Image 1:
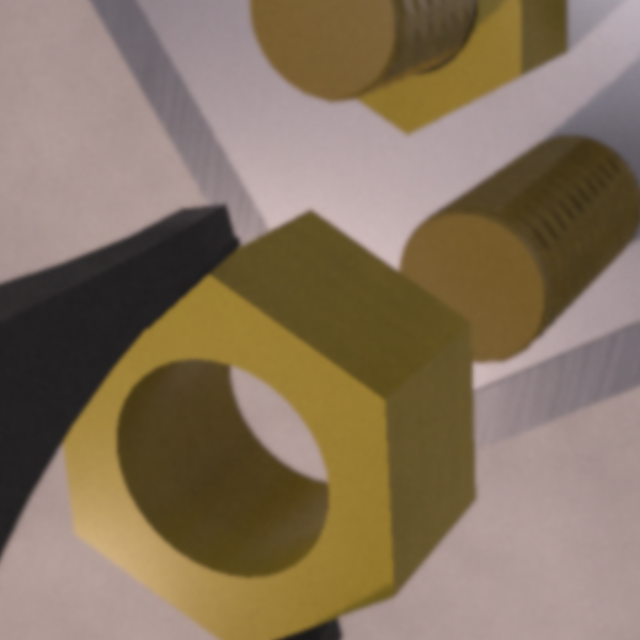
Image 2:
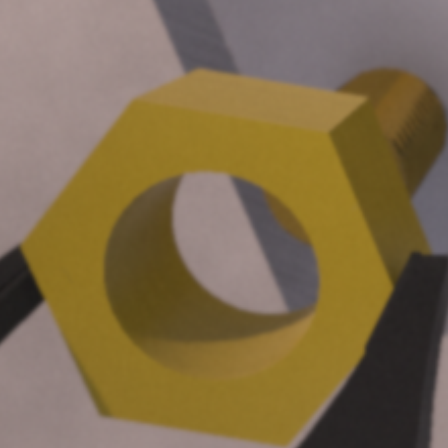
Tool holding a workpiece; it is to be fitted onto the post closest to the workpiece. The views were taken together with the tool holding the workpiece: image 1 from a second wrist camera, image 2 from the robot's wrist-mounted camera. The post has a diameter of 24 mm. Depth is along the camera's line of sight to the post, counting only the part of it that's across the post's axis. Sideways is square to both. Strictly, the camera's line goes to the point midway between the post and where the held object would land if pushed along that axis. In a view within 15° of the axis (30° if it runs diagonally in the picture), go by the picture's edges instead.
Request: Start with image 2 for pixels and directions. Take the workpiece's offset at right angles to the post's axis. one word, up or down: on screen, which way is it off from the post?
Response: up
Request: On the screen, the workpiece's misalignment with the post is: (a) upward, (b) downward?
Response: (a) upward
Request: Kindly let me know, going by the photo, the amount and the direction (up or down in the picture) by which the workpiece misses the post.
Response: Up, 4 mm
